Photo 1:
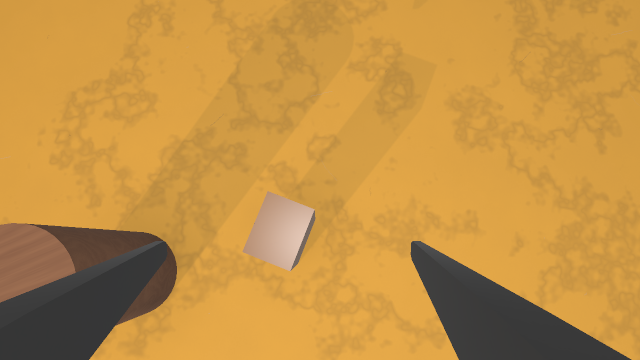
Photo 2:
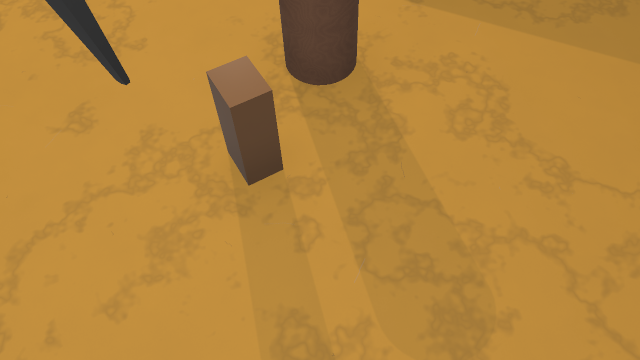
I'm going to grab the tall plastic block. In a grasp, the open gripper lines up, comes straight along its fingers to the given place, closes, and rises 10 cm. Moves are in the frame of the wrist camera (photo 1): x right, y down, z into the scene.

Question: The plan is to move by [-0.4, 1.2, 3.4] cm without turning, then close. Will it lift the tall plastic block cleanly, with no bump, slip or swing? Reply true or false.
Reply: false
